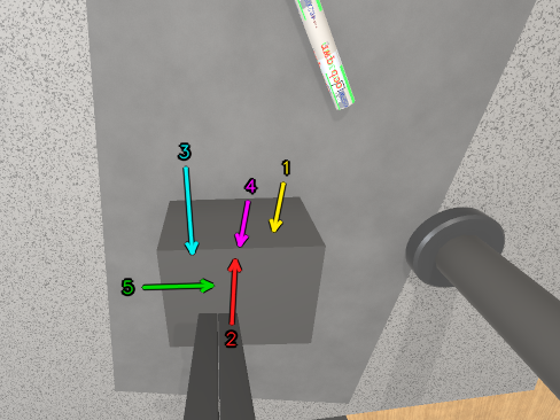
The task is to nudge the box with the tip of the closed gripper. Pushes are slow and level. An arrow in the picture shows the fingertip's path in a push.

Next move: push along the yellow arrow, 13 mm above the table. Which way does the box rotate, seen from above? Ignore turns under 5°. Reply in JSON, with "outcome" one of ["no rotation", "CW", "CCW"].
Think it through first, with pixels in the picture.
The push goes from (283, 183) to (274, 230).
In the picture, it goes mostly down.
The center of mass is at (237, 268). Projected to the push's height, it's at (235, 250).
The push's line passes right of the center of mass.
Pushing down, right of the center of mass, turns it clockwise.
Answer: {"outcome": "CW"}
